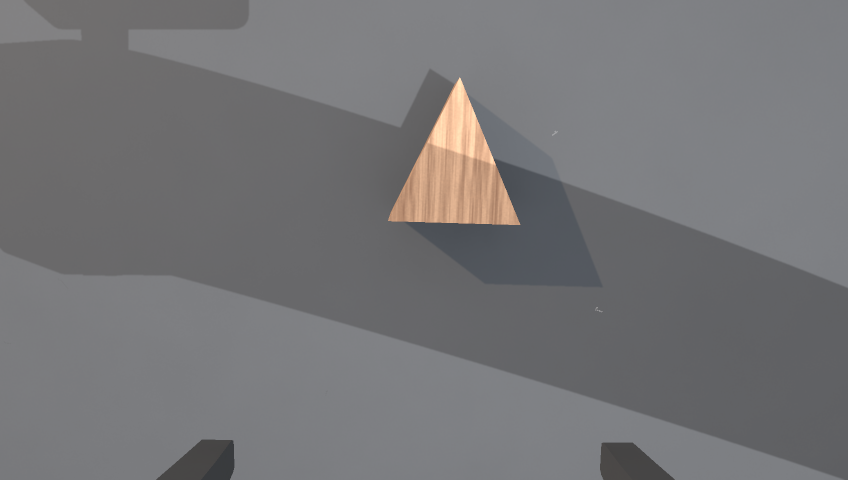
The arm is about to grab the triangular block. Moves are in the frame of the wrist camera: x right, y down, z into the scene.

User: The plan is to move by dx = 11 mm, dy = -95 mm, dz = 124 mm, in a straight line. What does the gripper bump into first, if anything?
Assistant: The table
